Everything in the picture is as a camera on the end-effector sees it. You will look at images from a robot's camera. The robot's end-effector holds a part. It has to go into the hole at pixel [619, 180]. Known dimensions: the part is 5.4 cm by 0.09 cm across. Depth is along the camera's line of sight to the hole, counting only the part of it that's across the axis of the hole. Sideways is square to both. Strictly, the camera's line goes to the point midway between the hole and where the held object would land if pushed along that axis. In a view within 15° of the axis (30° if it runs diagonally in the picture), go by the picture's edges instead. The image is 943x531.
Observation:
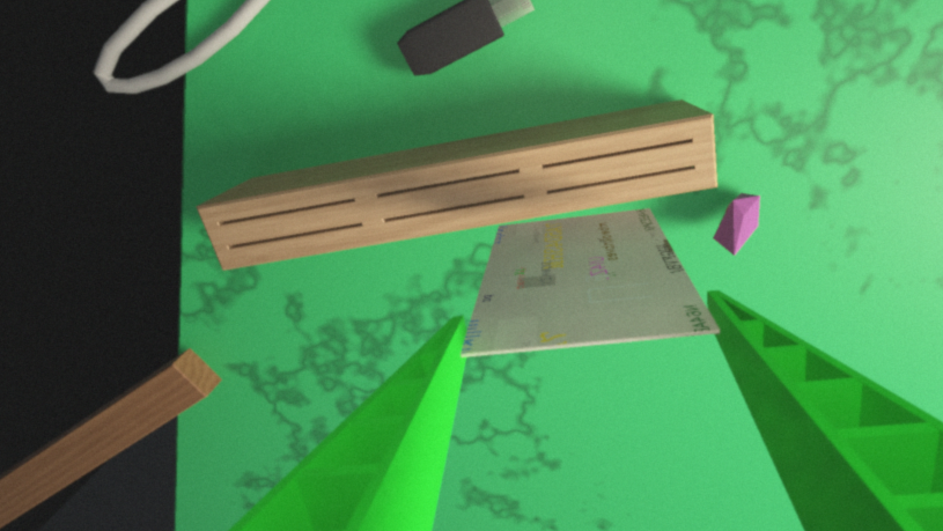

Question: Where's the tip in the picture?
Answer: (573, 218)
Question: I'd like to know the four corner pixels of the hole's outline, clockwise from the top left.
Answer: (549, 190), (691, 166), (691, 169), (549, 193)
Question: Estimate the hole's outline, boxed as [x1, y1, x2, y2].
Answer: [549, 166, 691, 193]
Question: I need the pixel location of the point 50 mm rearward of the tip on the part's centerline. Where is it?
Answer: (579, 274)
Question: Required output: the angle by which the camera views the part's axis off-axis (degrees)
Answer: 18 deg
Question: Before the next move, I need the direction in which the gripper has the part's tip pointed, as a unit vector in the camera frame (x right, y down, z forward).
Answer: [0.05, -0.34, 0.94]
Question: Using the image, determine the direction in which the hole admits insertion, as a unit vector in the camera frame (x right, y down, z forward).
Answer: [0.02, -0.36, 0.93]
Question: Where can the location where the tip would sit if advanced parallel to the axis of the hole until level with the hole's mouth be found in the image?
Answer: (571, 209)
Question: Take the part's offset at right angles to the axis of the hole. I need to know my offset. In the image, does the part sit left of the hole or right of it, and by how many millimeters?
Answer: Left of it, 20.3 mm
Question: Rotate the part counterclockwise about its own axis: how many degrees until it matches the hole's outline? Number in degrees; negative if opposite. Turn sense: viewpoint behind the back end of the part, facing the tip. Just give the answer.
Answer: 3
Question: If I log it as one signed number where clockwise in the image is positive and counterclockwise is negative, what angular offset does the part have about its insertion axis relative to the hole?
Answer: 3°
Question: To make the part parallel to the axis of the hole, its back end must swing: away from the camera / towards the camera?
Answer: away
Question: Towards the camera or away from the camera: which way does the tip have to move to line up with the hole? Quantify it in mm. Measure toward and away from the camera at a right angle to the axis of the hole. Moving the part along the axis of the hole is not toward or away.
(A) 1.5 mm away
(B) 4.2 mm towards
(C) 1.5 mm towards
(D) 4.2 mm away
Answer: B
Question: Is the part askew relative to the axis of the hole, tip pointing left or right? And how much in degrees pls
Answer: right, 1 deg
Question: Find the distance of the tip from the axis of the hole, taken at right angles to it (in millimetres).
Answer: 20.8 mm
